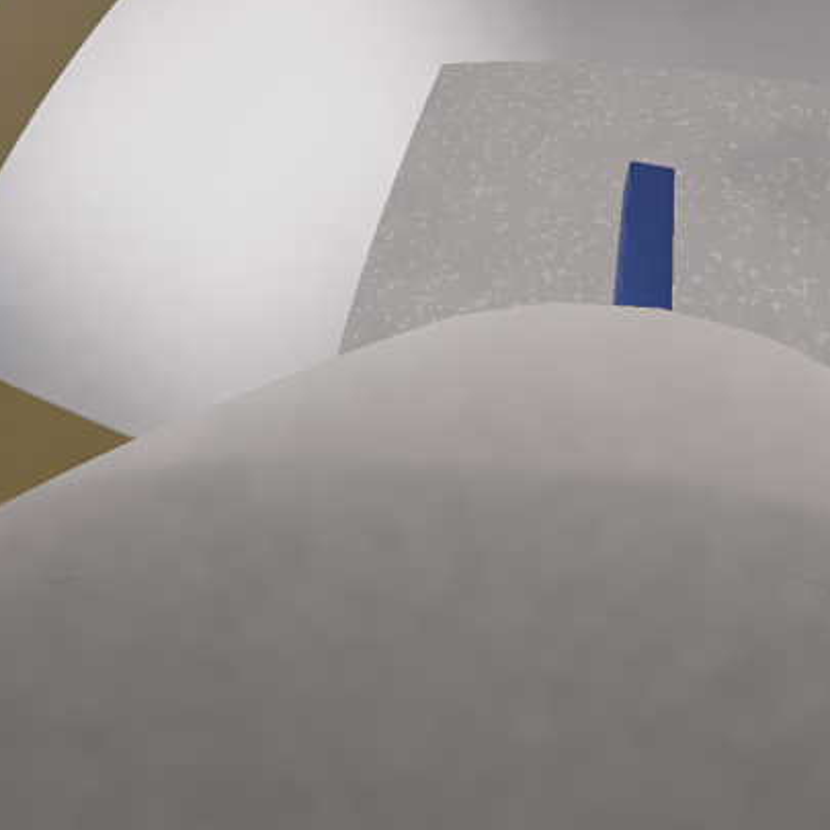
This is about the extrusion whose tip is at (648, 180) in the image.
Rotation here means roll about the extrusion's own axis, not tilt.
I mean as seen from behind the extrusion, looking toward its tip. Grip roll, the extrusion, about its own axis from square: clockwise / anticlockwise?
Clockwise
